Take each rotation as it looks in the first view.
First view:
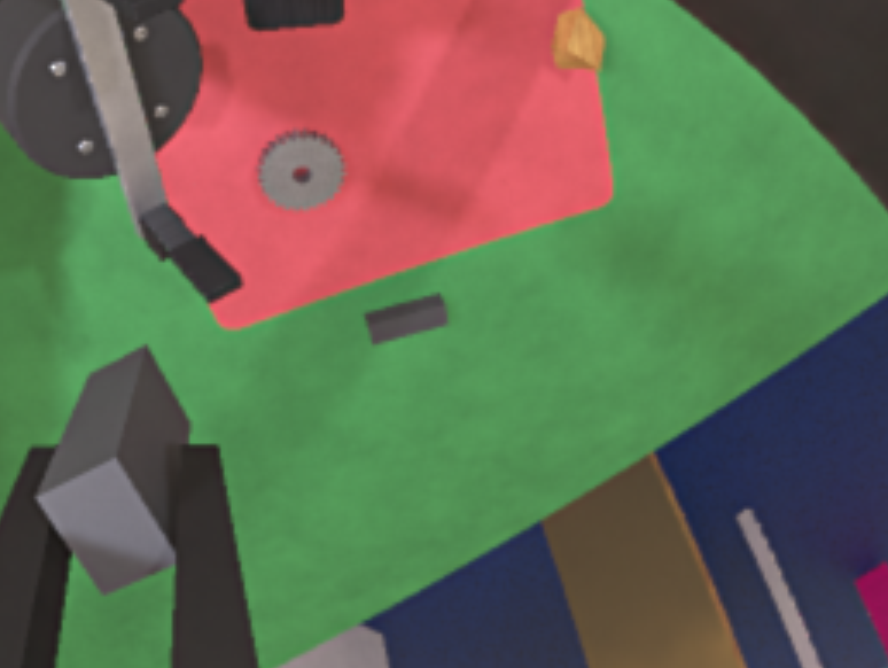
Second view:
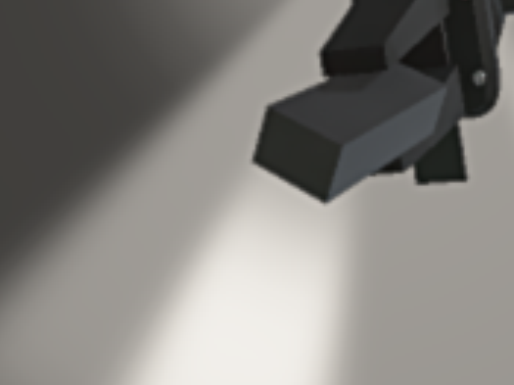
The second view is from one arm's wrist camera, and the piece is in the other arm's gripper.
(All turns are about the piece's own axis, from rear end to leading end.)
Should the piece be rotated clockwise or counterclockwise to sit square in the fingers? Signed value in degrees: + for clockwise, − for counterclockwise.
27
